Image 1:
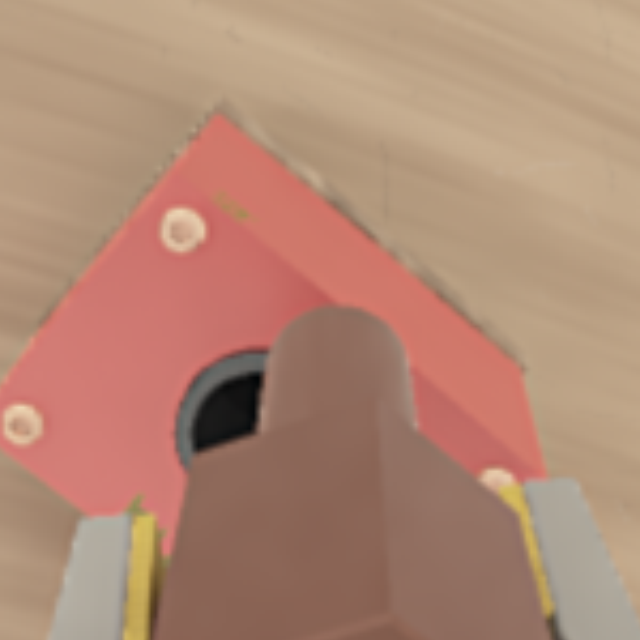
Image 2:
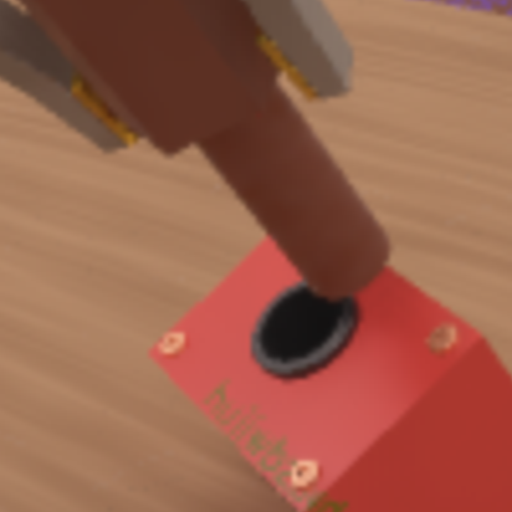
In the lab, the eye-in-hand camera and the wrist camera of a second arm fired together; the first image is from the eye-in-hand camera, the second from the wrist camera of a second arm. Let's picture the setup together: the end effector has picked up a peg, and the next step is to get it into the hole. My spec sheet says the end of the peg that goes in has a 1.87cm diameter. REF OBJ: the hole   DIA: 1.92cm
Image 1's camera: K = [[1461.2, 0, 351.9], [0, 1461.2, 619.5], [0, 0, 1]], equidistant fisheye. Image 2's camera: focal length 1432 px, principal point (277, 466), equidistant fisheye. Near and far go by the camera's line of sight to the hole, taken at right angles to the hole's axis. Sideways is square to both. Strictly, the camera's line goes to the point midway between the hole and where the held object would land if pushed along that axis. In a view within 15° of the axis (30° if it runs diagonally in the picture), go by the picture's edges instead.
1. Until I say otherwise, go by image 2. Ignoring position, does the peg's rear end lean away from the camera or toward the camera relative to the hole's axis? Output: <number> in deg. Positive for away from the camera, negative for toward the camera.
-2
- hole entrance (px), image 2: (300, 322)
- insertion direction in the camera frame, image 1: [0.02, -0.48, 0.88]
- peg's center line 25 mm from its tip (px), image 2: (288, 181)
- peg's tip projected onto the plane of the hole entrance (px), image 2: (357, 272)
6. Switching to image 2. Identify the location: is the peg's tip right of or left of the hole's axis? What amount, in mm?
15.2 mm right
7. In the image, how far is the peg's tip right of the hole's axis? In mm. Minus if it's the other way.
+15.2
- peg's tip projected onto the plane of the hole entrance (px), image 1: (338, 362)
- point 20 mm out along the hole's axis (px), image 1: (247, 497)
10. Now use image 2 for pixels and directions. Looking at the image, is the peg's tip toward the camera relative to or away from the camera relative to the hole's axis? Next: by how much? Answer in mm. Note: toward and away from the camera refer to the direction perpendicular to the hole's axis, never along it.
1.2 mm away
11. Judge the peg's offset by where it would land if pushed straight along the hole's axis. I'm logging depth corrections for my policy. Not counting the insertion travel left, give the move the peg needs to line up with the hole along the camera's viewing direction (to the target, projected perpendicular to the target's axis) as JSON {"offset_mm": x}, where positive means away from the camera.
{"offset_mm": -1.2}
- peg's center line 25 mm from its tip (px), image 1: (338, 448)
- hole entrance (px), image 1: (260, 438)
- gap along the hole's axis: 3.9 mm
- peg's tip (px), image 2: (348, 260)
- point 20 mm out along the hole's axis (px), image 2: (249, 262)
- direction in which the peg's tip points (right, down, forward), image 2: [0.48, 0.49, 0.73]
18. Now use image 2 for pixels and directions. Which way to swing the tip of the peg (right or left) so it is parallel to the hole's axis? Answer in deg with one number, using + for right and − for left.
+1
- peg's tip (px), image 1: (337, 372)
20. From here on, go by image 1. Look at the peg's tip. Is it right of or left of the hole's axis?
right
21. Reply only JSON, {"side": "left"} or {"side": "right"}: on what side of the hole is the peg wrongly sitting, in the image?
{"side": "right"}
